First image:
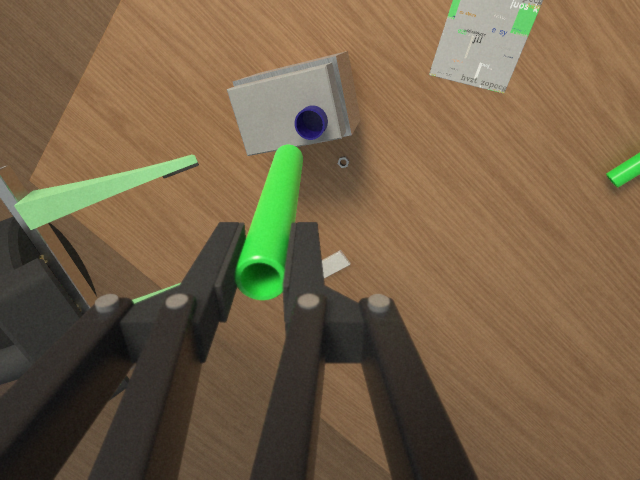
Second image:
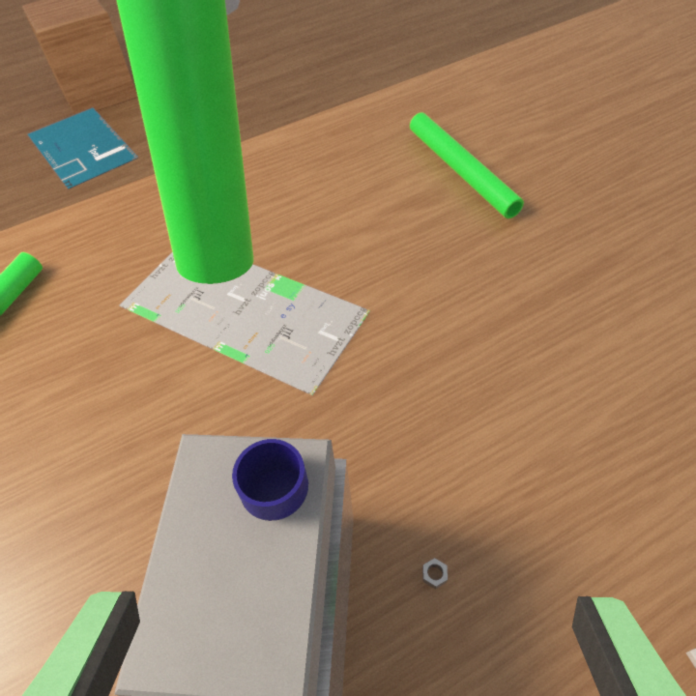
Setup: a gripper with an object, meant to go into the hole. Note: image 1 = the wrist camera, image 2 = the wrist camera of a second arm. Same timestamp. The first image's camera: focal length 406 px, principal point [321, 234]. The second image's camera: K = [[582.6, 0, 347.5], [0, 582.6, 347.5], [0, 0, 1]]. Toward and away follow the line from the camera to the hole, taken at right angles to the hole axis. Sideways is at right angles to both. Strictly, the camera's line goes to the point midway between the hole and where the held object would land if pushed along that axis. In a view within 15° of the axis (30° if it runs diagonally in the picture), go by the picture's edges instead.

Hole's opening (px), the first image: [309, 124]
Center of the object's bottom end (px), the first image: [288, 158]
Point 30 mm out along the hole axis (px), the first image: [298, 134]
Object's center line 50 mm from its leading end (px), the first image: [280, 195]
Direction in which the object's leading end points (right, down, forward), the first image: [0.00, -0.47, 0.88]
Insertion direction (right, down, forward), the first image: [0.20, -0.45, 0.87]
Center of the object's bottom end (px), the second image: [215, 261]
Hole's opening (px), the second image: [268, 471]
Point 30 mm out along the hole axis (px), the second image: [249, 421]
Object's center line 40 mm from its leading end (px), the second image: [177, 31]
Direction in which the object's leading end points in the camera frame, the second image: [-0.02, 0.73, 0.68]
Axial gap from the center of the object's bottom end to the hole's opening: 80.0 mm
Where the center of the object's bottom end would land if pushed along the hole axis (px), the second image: [277, 448]
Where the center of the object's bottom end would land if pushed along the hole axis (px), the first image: [320, 124]
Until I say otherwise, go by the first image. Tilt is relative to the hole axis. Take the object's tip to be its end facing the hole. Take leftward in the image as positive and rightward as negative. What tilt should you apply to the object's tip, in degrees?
-12°
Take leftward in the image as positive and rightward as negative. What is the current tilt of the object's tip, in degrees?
12°
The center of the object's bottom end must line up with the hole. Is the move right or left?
Left
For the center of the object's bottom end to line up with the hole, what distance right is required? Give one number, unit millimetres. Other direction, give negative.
-7.6
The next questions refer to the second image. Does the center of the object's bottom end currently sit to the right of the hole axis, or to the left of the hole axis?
Right
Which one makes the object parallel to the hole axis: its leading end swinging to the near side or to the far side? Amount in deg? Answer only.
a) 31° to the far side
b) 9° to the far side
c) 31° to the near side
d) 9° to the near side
b
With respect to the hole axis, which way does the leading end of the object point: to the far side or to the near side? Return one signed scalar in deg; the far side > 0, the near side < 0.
-9
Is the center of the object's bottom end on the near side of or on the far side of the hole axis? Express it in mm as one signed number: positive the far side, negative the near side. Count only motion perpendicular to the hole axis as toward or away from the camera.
6.0
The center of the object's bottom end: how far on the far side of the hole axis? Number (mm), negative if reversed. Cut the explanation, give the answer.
6.0
